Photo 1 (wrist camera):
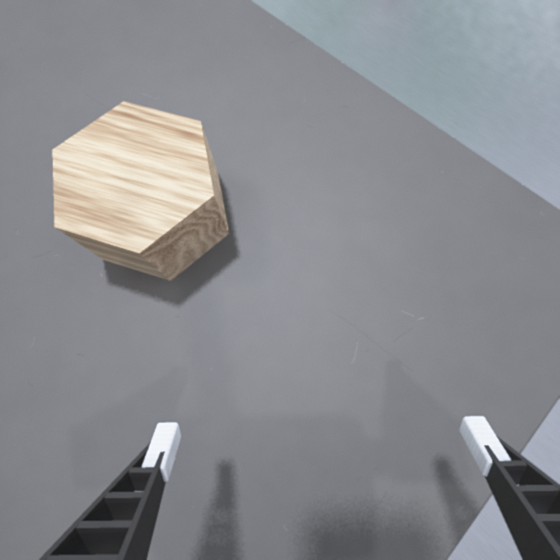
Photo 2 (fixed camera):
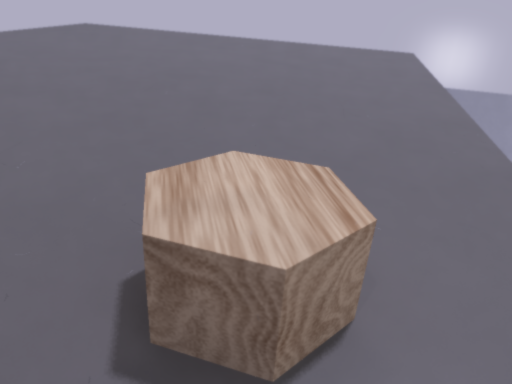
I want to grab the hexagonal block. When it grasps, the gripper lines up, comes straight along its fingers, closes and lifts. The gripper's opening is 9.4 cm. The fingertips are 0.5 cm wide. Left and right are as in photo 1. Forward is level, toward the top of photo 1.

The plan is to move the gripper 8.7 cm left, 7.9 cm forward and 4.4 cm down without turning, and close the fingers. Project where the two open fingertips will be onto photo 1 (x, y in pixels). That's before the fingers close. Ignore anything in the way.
(55, 258) and (231, 253)

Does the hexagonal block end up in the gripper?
No

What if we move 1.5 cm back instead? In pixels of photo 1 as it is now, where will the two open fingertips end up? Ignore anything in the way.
(176, 478) and (467, 473)

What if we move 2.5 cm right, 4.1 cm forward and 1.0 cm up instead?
(252, 302) and (529, 295)

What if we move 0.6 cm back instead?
(178, 448) and (463, 443)

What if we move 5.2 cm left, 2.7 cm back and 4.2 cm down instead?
(85, 484) and (301, 480)

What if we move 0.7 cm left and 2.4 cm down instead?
(179, 421) and (413, 417)

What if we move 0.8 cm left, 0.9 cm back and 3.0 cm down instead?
(181, 443) and (409, 438)
